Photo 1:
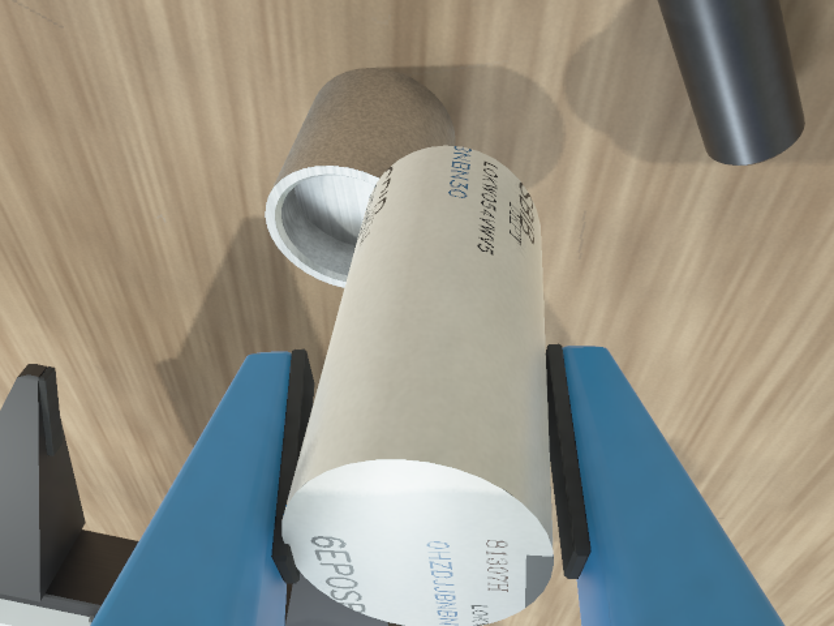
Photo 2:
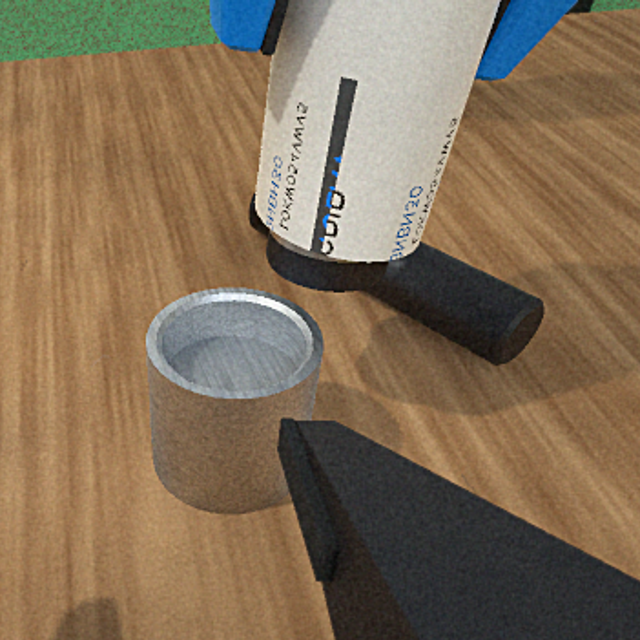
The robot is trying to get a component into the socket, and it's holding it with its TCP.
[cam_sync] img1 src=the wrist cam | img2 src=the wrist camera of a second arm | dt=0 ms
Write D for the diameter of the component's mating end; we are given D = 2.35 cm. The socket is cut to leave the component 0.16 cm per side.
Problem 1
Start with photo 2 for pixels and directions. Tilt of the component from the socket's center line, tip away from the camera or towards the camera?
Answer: Towards

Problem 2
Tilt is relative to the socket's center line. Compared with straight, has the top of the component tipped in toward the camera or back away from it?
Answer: It has tipped 5 degrees back away from the camera.

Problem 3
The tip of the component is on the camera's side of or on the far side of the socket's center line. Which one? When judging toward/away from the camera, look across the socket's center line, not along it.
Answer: Far side

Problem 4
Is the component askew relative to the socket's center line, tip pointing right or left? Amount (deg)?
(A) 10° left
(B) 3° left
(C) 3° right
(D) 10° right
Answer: B

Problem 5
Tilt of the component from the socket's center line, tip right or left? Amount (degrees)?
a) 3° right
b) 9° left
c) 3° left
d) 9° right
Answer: c

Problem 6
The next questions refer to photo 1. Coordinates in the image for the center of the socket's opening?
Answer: (346,232)

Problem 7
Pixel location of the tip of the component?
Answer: (456,204)

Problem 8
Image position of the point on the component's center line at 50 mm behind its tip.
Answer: (429,440)

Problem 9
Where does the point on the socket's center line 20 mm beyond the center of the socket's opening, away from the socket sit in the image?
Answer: (318,309)

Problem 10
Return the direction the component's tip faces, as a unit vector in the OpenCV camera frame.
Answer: [0.10, -0.71, 0.70]

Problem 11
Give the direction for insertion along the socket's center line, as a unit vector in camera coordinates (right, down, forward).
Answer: [0.19, -0.75, 0.64]

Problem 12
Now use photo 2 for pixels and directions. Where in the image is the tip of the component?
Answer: (324,263)

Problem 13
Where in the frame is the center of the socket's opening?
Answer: (233,338)

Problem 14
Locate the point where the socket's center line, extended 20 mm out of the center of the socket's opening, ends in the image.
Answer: (239,241)

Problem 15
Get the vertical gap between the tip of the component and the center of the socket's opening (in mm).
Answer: 3.9 mm

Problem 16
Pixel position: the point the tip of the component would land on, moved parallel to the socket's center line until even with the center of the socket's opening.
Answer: (321,280)

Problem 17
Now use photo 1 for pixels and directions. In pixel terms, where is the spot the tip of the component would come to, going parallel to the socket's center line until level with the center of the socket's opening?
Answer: (459,189)
